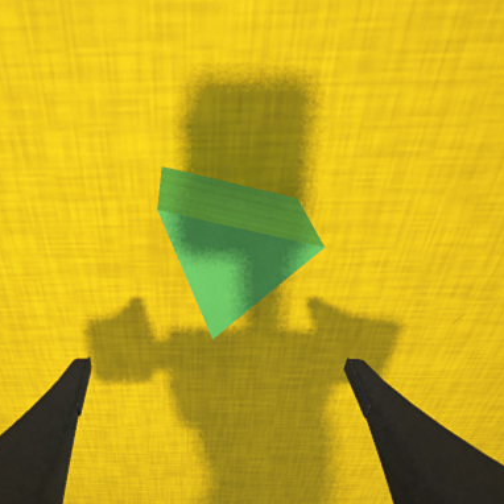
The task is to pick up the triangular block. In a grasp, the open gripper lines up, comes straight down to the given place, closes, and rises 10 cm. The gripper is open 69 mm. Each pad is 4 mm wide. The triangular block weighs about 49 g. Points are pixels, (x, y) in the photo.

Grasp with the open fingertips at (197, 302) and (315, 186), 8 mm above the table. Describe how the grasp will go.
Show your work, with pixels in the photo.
Way in: clear.
The fingers overlap it by 34 mm from their tips.
Width at the pads: 52 mm
Once gripped, the pads press on it about 10° from head-on.
Weight: about 49 g
Center of mass: (226, 242), 16 mm horizontally from the middle of where it's gripped
The pads can hold that.
Answer: It's held firmly, and lifts cleanly.
